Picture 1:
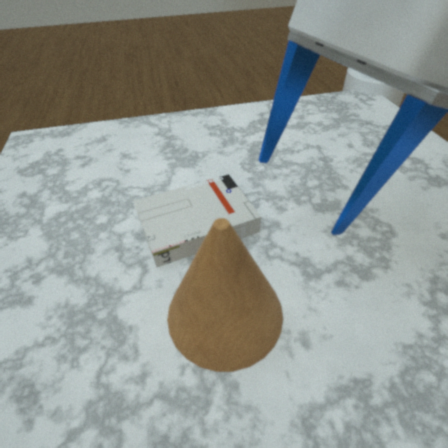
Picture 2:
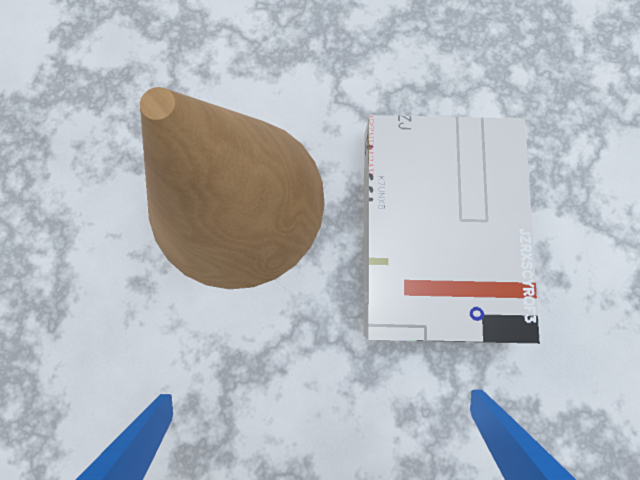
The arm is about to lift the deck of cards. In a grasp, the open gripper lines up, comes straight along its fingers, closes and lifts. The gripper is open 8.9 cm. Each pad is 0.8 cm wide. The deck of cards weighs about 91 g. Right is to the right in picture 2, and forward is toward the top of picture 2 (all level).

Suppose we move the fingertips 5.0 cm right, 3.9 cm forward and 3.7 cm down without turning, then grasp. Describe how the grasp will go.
It's held firmly, and lifts cleanly.

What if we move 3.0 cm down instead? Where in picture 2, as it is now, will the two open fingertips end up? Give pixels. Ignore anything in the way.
(202, 384) and (440, 380)

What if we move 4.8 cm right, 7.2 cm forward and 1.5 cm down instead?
(330, 186) and (573, 183)

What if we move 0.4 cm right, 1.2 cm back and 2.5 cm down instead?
(209, 422) and (458, 418)
